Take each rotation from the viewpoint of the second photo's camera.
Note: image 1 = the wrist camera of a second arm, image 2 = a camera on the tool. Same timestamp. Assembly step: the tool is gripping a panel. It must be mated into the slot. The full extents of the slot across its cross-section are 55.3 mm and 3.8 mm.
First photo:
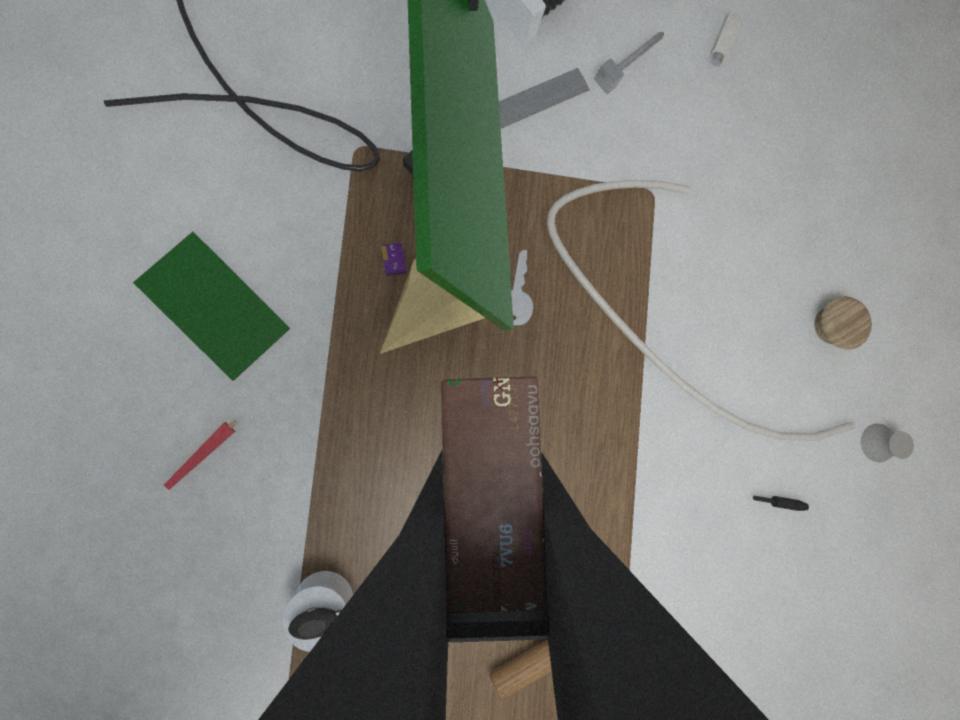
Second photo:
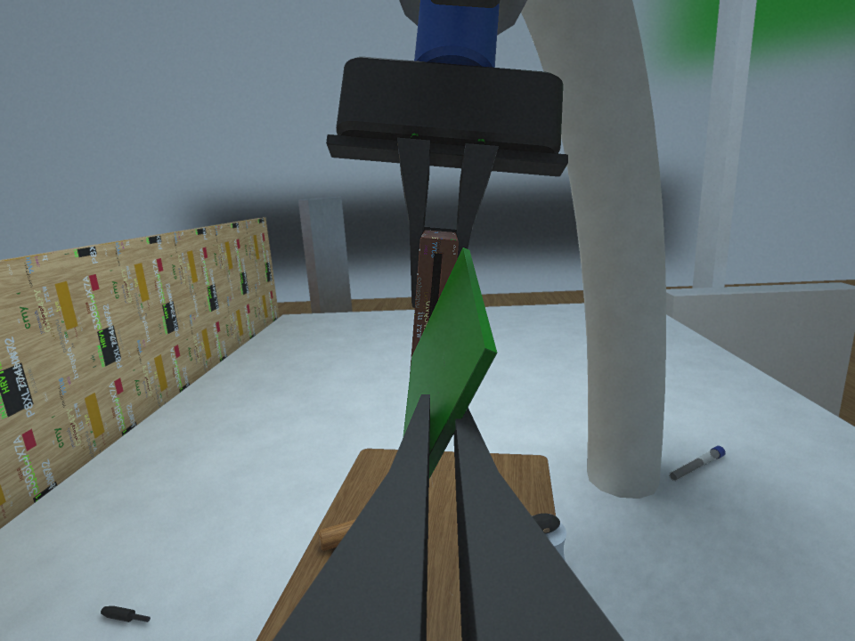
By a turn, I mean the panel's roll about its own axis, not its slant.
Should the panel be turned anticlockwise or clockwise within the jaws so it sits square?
anticlockwise
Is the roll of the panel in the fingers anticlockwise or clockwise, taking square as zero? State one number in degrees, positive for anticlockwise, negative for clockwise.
-24
